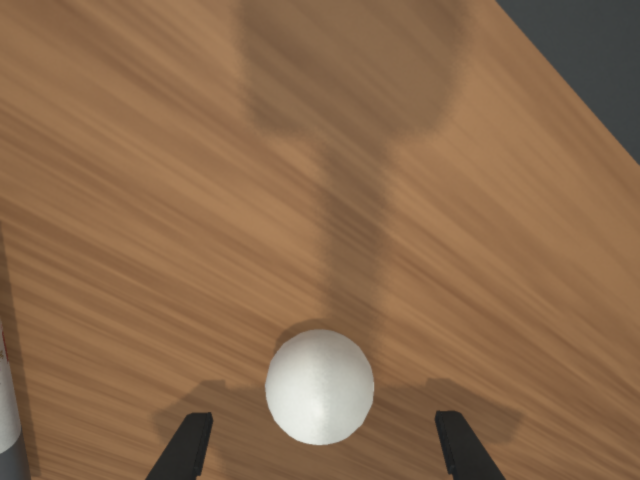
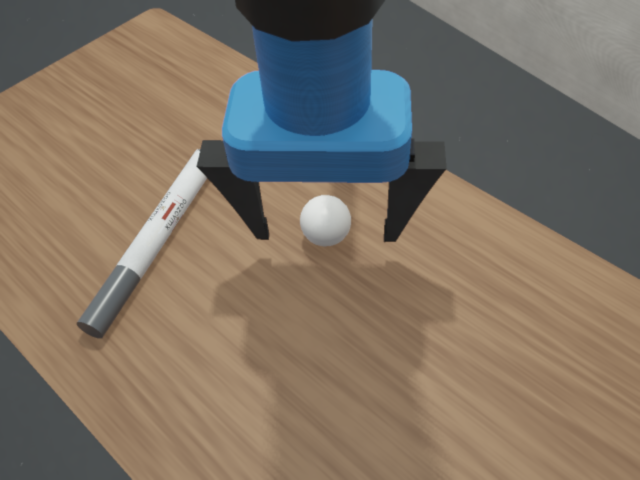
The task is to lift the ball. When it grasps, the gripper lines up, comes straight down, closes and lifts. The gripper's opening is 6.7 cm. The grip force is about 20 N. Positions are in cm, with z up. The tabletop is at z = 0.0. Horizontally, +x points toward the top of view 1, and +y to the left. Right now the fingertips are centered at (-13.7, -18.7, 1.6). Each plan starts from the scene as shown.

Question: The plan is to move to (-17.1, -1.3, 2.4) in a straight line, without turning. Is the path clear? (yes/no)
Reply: yes

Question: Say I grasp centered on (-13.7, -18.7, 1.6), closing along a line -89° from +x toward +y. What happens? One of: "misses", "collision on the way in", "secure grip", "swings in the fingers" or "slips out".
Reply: slips out

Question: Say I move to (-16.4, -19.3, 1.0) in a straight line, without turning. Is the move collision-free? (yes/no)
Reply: yes

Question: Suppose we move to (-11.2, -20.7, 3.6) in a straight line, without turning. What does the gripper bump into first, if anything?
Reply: Nothing

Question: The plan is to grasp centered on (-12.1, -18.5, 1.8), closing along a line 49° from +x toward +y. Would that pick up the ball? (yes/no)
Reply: yes

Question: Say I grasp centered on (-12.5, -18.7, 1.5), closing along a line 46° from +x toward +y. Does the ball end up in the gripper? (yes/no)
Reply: yes

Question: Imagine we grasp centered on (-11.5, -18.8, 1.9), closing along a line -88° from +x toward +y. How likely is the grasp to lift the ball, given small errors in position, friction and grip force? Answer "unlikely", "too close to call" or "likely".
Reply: too close to call

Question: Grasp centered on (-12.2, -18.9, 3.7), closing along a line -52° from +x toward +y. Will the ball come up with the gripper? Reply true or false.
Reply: false

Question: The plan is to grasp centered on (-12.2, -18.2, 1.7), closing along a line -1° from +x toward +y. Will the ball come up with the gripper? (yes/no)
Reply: yes

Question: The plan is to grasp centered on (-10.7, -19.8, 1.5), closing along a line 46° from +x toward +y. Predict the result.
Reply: The fingers miss it, and close on air.

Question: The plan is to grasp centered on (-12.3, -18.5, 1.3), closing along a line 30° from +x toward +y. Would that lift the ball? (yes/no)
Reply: yes

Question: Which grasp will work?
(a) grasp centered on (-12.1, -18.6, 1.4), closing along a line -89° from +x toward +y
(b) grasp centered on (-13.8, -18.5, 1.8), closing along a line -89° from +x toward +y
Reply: (a)
